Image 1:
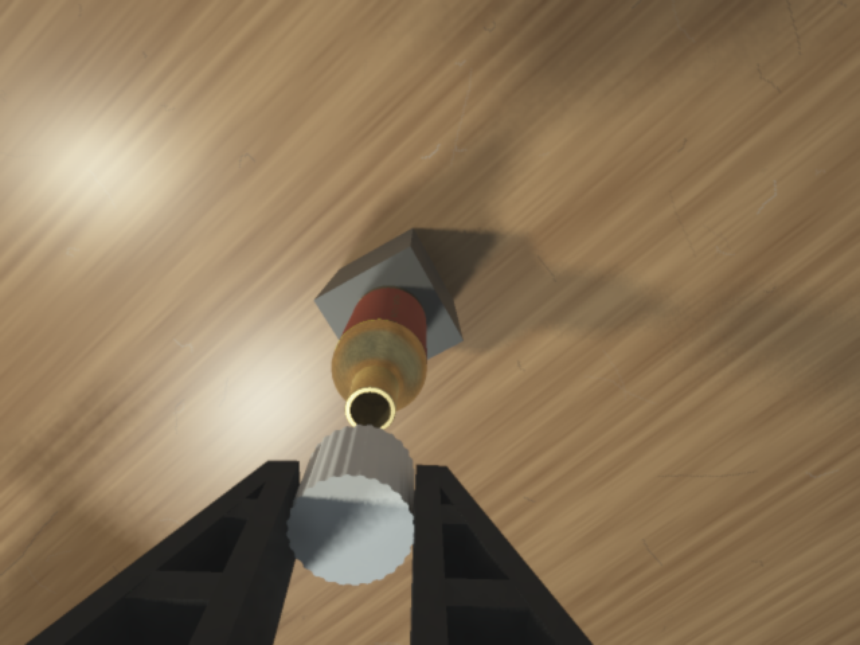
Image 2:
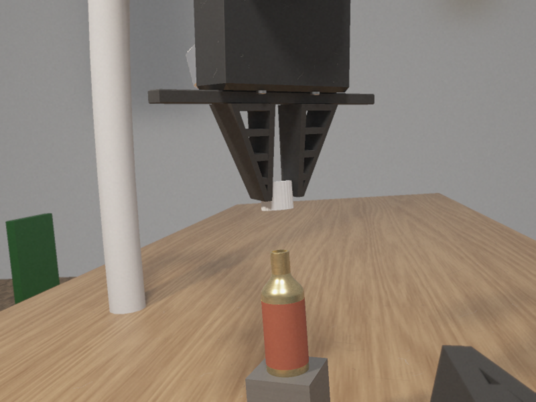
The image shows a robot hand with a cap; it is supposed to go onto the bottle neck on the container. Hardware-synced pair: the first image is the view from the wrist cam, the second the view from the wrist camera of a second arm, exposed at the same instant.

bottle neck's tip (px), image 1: [370, 410]
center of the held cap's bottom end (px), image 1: [361, 473]
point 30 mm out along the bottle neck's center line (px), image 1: [350, 502]
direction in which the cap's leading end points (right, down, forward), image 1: [-0.03, -0.25, 0.97]
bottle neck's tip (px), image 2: [279, 251]
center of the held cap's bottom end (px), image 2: [277, 209]
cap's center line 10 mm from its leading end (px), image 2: [276, 190]
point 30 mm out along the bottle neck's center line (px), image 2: [275, 194]
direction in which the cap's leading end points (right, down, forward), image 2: [0.08, 1.00, 0.05]
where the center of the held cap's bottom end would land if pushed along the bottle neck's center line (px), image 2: [280, 250]
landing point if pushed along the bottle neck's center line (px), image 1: [373, 410]
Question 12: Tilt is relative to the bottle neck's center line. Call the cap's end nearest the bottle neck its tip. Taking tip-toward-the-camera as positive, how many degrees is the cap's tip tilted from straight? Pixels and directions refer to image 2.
2 degrees
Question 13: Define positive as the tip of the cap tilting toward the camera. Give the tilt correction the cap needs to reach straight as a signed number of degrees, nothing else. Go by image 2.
-2
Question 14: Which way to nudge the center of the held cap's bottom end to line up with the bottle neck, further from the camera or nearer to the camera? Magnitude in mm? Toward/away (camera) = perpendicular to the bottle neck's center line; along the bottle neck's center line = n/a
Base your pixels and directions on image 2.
nearer, 0.5 mm
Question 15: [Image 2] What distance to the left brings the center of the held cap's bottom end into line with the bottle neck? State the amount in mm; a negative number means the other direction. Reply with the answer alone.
0.5
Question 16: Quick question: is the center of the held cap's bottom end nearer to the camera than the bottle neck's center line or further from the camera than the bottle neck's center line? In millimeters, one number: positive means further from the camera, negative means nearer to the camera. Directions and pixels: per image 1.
-0.2
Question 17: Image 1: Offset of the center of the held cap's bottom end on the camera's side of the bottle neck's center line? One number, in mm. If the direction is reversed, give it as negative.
0.2
